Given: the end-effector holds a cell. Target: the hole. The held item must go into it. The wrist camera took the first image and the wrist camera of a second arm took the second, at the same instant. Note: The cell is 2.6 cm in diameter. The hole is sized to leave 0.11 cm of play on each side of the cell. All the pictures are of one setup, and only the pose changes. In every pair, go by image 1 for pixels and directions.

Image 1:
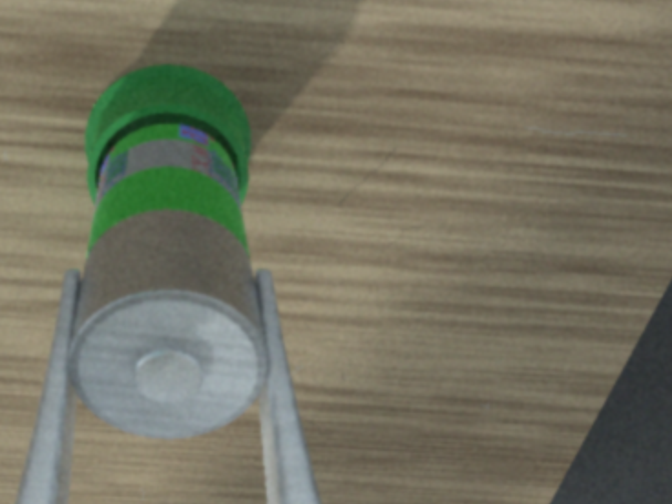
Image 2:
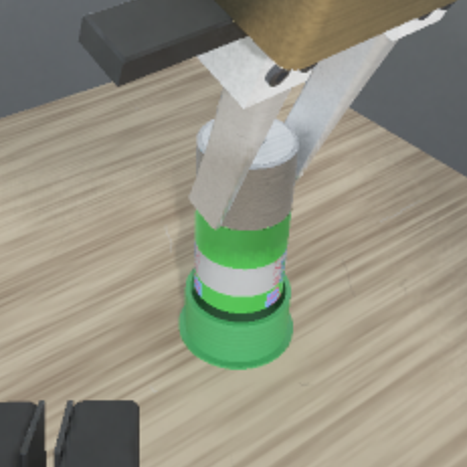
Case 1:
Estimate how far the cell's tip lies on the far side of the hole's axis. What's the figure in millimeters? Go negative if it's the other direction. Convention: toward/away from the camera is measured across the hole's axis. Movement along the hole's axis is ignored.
0.0

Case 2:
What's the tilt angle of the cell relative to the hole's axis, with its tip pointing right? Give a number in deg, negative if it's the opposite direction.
0

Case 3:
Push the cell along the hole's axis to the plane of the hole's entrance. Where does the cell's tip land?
(168, 180)

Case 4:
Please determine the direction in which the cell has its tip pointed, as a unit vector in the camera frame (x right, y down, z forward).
[0.00, -0.51, 0.86]

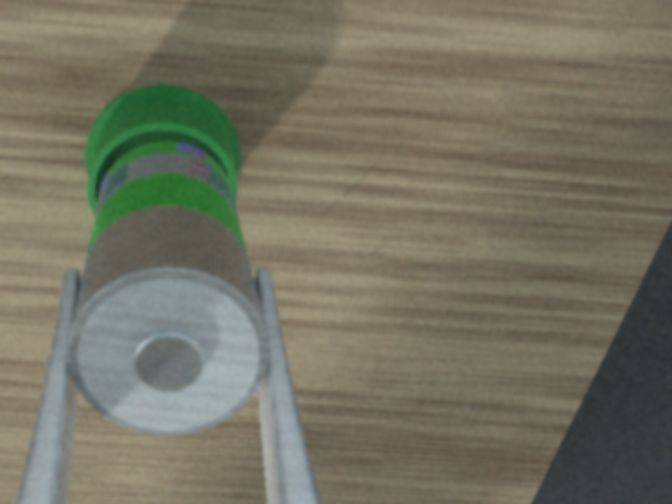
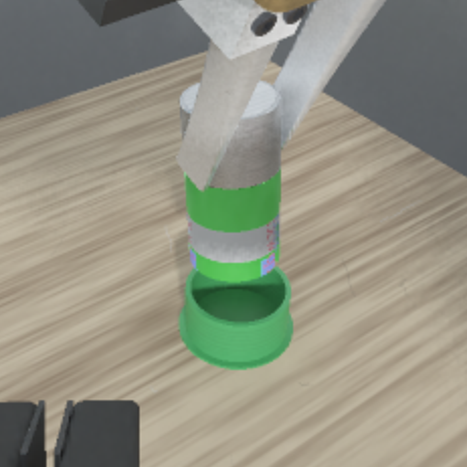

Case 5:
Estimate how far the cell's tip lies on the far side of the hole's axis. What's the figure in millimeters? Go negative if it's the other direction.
-3.0

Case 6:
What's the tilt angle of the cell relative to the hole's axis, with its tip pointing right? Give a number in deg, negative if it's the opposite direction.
0

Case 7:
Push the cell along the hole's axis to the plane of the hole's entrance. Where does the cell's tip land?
(166, 179)

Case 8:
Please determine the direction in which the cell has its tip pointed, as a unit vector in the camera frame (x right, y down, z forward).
[-0.01, -0.39, 0.92]

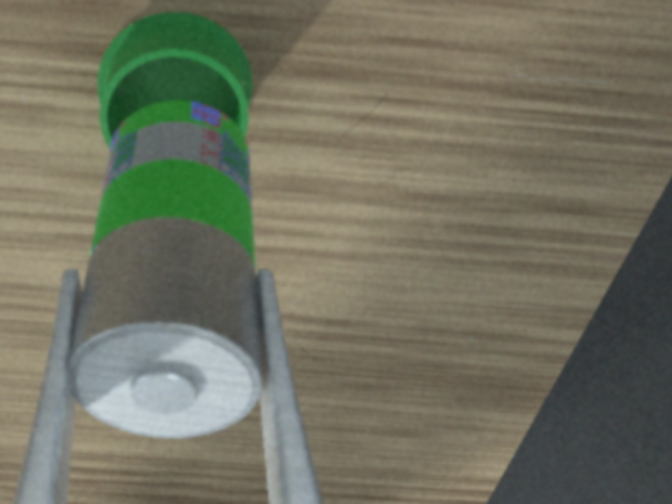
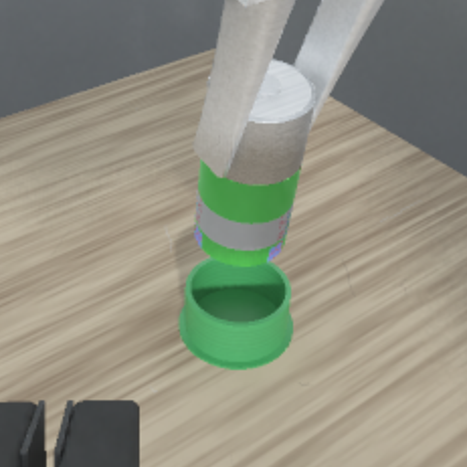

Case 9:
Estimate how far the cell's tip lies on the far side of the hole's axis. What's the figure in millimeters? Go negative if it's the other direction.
-2.0

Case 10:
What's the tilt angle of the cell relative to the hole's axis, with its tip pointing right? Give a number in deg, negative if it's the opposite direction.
2

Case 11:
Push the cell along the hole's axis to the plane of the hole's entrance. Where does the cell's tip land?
(180, 111)

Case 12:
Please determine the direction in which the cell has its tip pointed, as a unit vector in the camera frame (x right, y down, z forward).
[0.05, -0.66, 0.75]
